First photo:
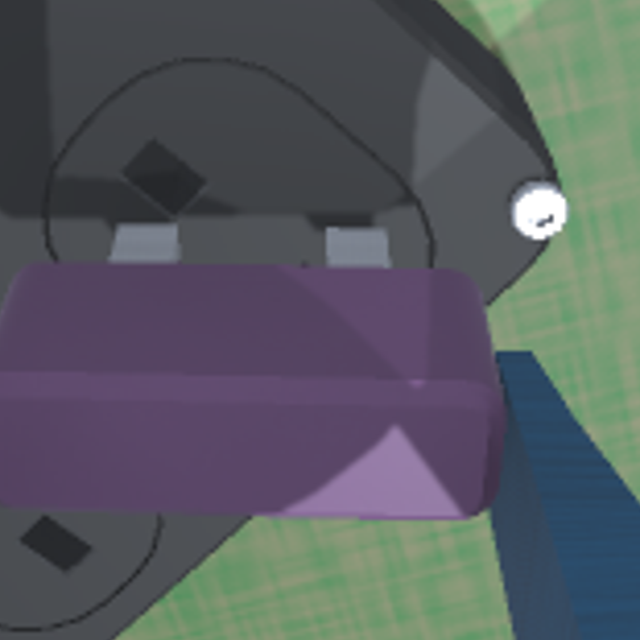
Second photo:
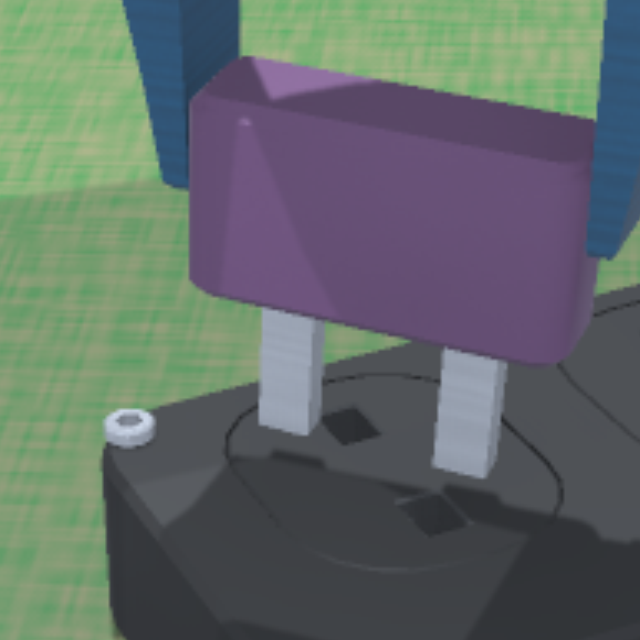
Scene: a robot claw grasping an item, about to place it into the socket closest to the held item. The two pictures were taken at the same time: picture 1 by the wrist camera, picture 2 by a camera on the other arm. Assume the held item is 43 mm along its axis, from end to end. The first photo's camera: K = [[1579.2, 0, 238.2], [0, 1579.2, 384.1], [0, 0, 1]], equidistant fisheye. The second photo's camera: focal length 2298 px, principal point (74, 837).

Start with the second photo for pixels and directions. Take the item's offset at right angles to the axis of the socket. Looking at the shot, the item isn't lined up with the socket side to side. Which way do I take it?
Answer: Right
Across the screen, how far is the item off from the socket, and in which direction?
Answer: 1.8 mm to the left
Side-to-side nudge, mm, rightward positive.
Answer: 1.8 mm
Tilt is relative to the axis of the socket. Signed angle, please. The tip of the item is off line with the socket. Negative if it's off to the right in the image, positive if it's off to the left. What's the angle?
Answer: 2°
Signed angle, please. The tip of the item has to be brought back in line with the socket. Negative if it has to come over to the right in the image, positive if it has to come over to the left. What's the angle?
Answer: -2°
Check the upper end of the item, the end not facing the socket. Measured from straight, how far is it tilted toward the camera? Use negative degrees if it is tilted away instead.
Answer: 2°
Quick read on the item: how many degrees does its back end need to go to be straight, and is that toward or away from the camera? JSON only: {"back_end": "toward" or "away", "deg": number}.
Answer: {"back_end": "away", "deg": 2}
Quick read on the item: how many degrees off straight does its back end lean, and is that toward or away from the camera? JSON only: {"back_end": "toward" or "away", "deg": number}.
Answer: {"back_end": "toward", "deg": 2}
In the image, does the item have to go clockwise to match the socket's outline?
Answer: Yes.
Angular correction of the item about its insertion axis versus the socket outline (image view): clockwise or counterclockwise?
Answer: clockwise
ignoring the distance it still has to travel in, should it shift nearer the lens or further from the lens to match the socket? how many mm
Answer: further from the lens, 1.2 mm
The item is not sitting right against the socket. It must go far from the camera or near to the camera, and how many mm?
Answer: Far from the camera, by 1.2 mm.
